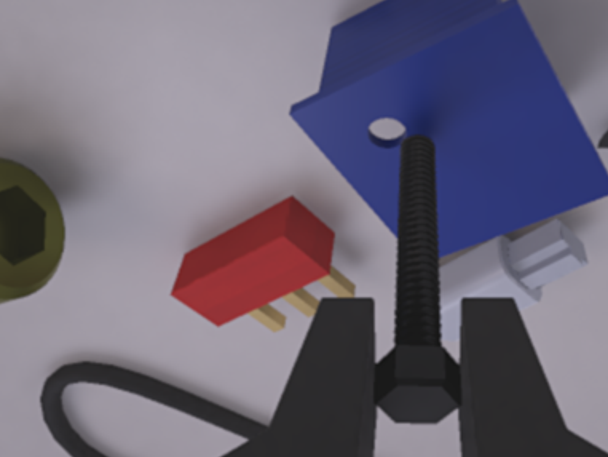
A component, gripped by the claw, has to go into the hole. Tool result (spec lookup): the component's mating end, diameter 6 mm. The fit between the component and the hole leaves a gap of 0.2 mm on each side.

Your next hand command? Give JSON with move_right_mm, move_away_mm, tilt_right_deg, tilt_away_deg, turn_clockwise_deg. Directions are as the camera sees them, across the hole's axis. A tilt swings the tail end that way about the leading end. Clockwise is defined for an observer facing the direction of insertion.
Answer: {"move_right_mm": -5.2, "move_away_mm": -0.6, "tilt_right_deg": 0, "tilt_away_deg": 0, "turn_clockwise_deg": 0}
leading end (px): (417, 147)
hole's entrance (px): (386, 133)
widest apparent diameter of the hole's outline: 39 px
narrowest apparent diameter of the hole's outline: 30 px
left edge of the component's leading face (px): (400, 146)
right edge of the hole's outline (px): (406, 134)
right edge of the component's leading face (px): (435, 147)
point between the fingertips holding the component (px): (417, 358)
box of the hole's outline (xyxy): [367, 118, 405, 148]
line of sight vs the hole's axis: 40°
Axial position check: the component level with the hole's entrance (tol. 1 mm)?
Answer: no
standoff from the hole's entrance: 3 mm
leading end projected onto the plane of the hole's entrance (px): (417, 137)
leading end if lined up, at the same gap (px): (386, 143)
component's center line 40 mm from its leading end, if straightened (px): (417, 370)
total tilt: 0°
